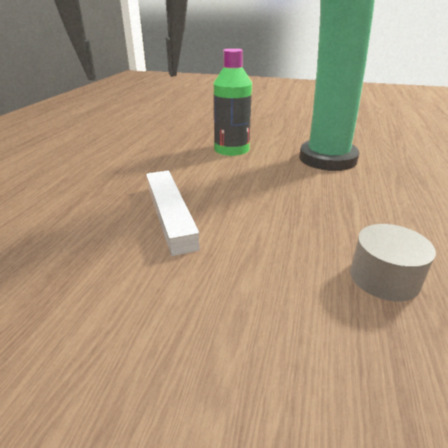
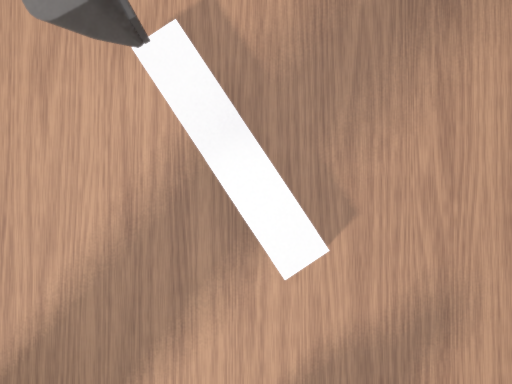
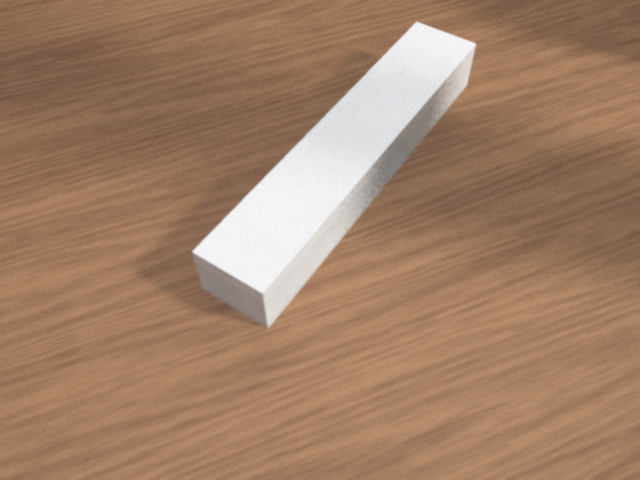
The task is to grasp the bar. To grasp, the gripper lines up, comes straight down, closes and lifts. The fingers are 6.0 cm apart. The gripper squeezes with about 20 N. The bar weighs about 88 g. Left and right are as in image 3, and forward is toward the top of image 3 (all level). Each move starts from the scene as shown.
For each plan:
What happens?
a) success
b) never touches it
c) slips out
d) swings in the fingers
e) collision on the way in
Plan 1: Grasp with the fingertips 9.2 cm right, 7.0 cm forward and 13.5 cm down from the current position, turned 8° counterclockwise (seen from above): b
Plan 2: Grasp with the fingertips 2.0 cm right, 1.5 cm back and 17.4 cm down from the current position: e
